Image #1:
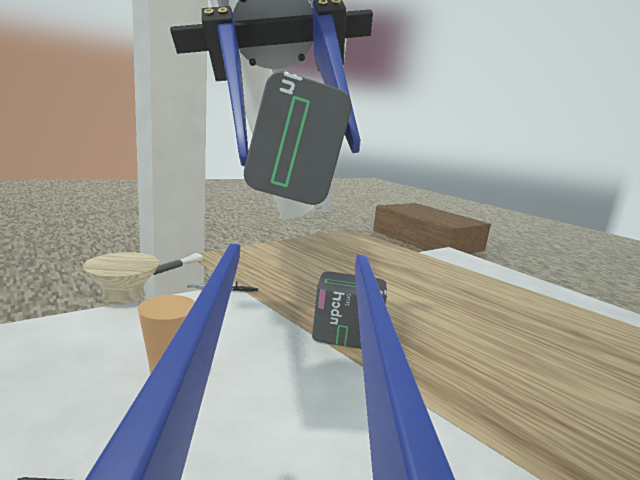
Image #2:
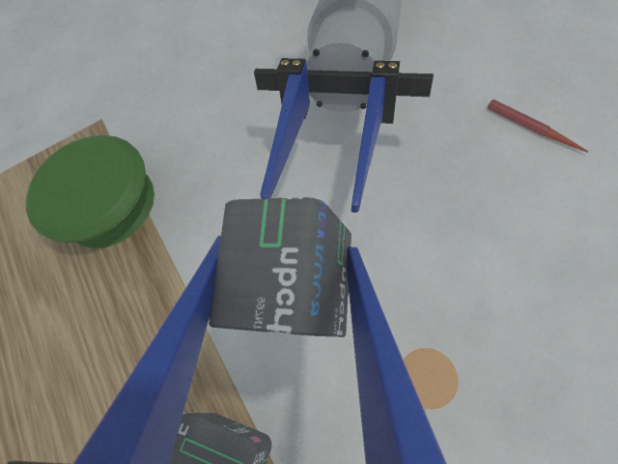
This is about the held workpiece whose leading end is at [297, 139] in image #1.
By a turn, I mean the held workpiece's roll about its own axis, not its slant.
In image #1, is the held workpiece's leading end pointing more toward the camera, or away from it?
Toward
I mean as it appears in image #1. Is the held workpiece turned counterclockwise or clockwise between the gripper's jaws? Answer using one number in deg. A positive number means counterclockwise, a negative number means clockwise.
-23
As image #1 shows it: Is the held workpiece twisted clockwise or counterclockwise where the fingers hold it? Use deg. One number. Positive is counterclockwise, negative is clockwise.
-23
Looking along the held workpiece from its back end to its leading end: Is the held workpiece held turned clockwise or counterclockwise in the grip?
Counterclockwise
